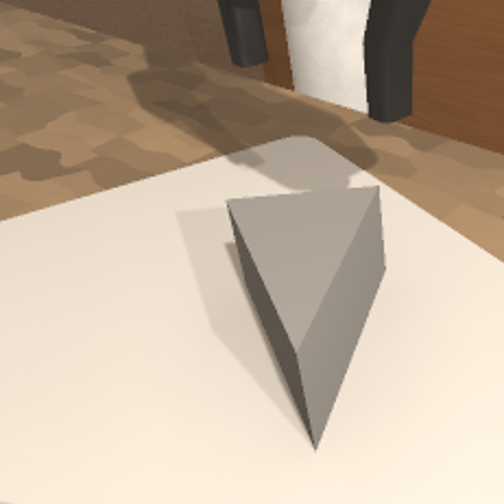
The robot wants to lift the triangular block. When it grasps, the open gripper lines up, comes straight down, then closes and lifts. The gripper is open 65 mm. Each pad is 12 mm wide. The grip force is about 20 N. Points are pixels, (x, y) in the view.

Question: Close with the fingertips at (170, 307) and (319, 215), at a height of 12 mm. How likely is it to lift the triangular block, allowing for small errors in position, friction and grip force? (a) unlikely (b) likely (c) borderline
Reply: c
